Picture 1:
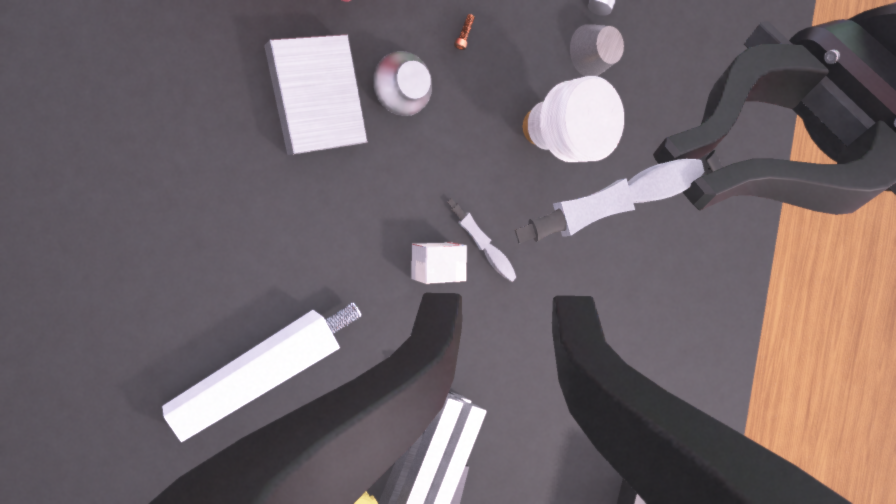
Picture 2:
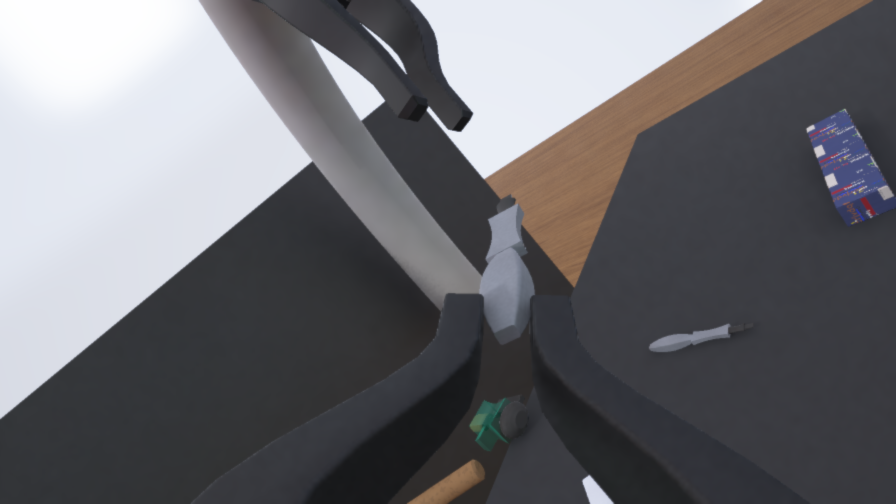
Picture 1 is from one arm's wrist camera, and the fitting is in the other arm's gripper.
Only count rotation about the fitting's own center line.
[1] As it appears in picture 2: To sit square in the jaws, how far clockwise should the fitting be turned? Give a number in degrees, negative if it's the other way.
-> +30

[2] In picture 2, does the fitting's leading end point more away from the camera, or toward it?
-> away

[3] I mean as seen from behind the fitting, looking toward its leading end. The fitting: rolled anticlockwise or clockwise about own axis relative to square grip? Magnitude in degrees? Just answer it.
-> anticlockwise, 30°

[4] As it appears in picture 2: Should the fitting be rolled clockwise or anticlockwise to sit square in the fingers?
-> clockwise
